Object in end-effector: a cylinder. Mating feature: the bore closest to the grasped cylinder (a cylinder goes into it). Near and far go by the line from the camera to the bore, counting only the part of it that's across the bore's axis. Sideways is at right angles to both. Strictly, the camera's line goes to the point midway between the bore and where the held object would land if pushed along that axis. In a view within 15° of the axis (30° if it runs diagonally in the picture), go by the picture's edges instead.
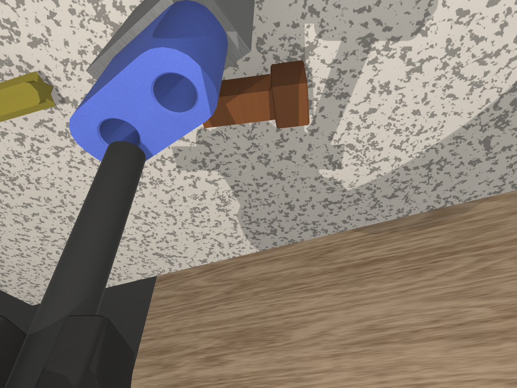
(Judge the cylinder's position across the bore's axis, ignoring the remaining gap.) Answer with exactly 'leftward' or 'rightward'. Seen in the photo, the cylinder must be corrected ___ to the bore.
leftward
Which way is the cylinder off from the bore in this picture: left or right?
right
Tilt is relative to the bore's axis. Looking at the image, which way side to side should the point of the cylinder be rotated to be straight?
Right
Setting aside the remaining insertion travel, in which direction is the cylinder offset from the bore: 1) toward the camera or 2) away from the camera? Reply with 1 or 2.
2
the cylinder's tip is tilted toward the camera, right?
yes
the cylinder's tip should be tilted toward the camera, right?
no
